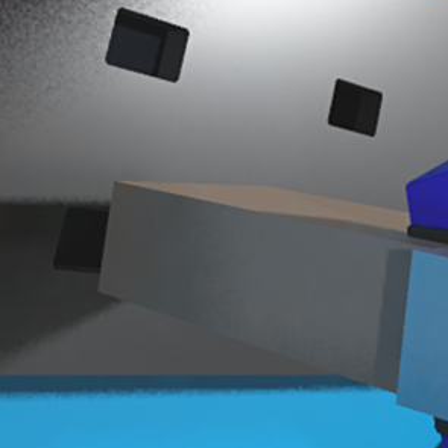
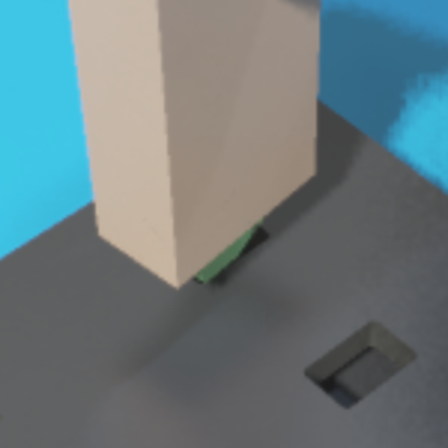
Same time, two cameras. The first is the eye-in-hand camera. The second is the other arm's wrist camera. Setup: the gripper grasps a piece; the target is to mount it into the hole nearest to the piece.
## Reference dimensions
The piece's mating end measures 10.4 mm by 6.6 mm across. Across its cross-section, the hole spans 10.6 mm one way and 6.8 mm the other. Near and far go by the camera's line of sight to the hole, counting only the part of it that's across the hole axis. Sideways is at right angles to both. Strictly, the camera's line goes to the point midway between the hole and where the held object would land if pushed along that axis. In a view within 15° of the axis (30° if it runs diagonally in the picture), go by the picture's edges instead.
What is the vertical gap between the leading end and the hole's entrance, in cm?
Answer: 0.2

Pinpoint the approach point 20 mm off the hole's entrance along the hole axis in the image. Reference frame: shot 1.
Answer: (216, 275)

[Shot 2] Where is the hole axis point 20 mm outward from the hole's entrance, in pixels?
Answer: (210, 106)

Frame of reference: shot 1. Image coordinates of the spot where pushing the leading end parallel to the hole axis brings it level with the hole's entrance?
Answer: (130, 219)

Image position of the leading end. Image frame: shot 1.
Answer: (141, 222)

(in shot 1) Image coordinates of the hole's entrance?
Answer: (100, 242)

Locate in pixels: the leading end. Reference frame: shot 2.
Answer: (210, 260)

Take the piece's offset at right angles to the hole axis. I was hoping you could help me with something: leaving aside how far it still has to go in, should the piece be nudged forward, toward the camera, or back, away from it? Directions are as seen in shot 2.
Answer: back

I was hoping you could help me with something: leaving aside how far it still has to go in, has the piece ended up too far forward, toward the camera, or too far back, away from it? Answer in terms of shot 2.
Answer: forward

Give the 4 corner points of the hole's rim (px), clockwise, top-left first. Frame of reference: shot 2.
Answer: (159, 250), (231, 203), (272, 236), (200, 285)

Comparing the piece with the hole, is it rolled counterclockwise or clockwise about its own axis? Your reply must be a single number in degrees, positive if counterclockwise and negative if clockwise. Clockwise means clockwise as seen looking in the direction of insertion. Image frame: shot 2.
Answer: 6

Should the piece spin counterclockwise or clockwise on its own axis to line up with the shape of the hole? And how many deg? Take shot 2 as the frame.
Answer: 6° clockwise

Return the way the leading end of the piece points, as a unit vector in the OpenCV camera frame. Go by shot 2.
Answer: [0.01, 0.58, 0.82]

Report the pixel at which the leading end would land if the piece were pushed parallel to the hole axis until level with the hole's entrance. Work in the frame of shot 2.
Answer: (211, 273)

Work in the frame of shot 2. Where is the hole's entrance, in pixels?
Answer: (216, 243)
